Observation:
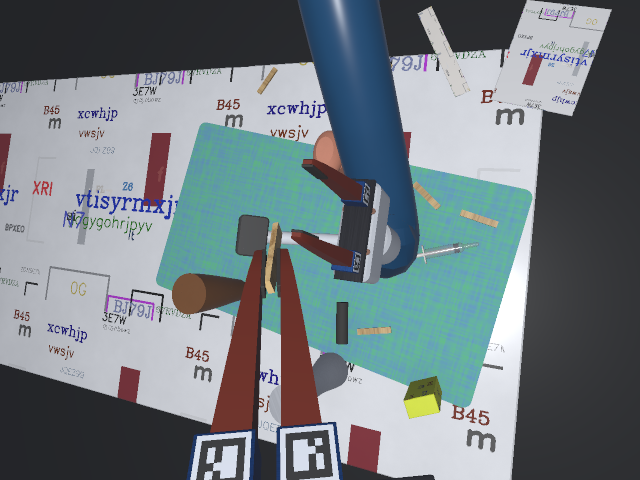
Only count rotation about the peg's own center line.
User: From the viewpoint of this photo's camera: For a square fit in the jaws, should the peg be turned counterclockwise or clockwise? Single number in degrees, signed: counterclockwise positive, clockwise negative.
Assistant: -13
